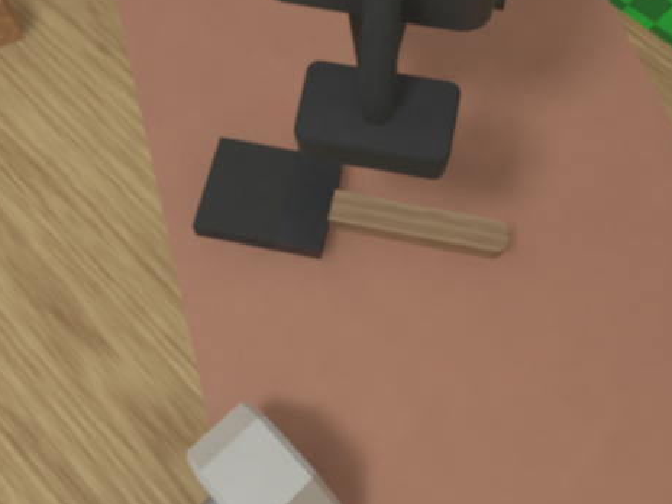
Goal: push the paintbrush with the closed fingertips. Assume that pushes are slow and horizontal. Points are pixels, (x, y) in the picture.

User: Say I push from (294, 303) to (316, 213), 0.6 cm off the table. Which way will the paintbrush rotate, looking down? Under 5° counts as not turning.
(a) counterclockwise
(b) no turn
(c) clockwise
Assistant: b
